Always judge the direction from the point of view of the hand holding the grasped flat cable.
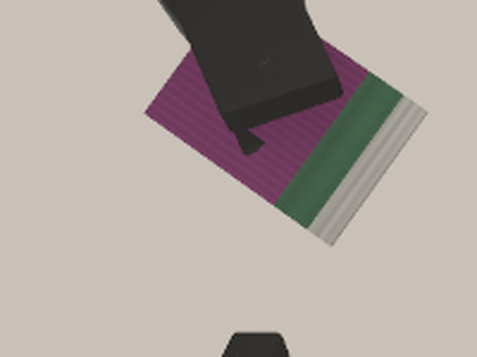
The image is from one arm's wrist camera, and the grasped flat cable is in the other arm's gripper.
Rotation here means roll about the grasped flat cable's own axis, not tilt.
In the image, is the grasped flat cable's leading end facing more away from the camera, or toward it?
toward
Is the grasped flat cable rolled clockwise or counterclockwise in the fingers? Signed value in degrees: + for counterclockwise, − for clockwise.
-18.1
